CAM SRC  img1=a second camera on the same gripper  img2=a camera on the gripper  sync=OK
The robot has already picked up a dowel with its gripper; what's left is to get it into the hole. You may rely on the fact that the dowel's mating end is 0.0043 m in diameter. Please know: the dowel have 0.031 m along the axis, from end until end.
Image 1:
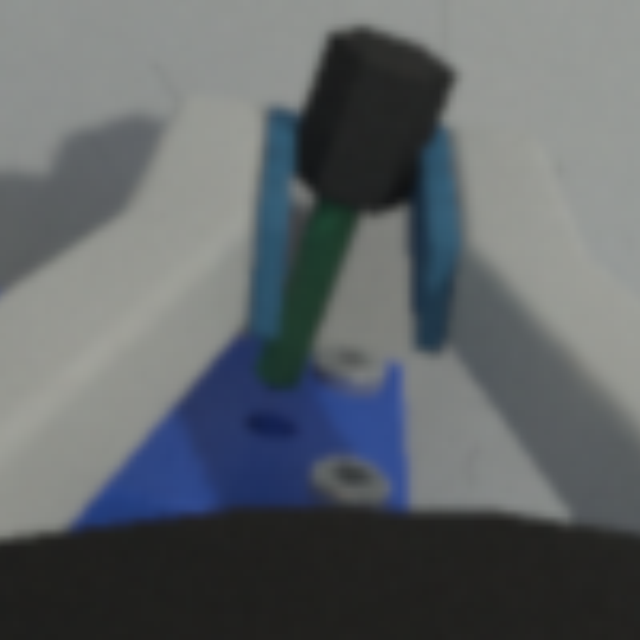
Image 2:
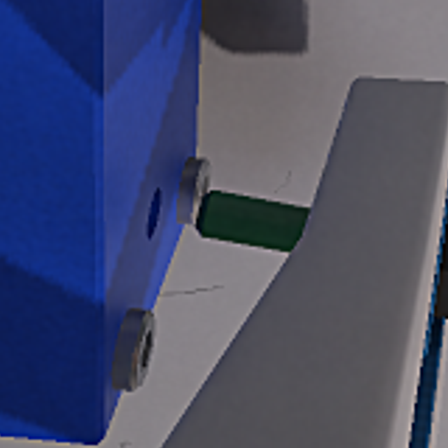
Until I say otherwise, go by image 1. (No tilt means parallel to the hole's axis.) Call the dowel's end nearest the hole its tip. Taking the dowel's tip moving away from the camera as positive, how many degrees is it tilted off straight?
-3°

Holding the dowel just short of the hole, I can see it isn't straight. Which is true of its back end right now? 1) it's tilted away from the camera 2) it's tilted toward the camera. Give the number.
1

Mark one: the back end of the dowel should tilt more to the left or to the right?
left
